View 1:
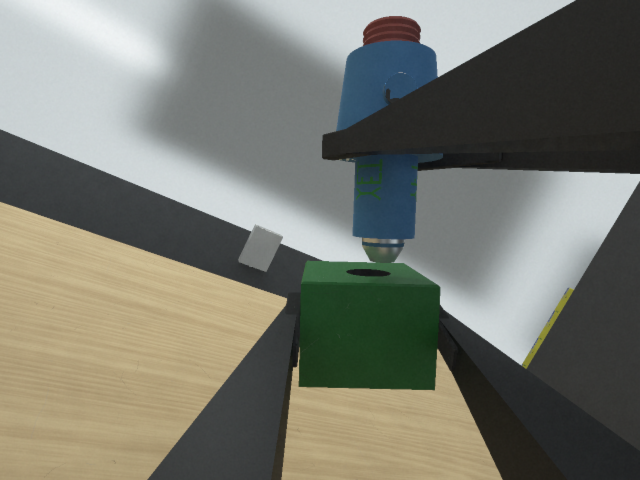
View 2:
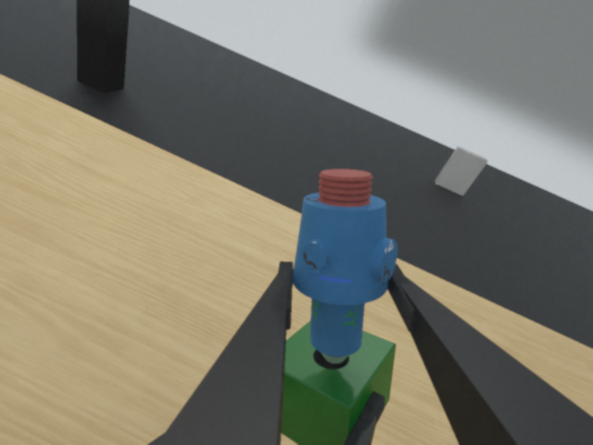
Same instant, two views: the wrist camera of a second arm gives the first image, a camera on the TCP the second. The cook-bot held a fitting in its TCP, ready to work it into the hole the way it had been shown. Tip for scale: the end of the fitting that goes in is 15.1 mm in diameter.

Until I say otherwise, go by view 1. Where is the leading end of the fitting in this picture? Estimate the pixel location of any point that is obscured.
(382, 261)
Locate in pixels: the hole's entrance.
(368, 272)
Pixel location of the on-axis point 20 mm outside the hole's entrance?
(370, 219)
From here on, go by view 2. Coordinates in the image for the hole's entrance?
(331, 356)
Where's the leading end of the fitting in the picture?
(334, 356)
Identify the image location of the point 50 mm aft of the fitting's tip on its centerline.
(341, 250)
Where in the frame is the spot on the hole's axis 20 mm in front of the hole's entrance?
(333, 318)
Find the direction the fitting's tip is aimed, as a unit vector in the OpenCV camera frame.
[-0.02, 0.95, 0.30]
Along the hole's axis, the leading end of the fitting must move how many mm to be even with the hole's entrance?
5 mm
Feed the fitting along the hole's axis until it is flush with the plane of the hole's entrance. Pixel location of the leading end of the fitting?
(333, 366)
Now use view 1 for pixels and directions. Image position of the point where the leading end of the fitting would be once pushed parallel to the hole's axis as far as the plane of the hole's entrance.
(381, 275)
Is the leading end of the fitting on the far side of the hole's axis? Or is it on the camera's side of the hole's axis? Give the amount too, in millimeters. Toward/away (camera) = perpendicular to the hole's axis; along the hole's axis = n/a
camera's side, 4 mm
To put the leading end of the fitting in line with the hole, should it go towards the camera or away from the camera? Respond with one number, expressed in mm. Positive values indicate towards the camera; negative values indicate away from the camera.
-4
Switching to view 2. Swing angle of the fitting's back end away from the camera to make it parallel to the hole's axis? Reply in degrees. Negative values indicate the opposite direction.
0
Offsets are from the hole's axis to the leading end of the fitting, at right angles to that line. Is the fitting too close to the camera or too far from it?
Too close
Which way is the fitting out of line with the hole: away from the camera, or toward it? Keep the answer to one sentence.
It is out of line toward the camera.
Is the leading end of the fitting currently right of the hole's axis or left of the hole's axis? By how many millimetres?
right, 1 mm
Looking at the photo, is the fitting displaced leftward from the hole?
No
